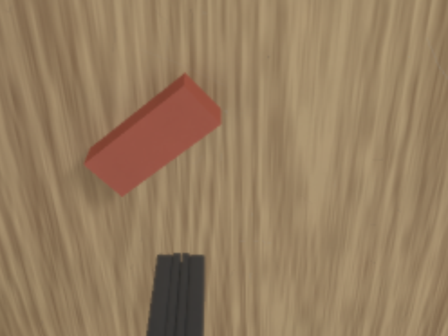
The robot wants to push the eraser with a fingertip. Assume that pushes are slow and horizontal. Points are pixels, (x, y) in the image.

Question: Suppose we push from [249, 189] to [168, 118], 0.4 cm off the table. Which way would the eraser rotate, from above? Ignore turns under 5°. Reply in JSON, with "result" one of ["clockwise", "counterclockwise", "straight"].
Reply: {"result": "counterclockwise"}
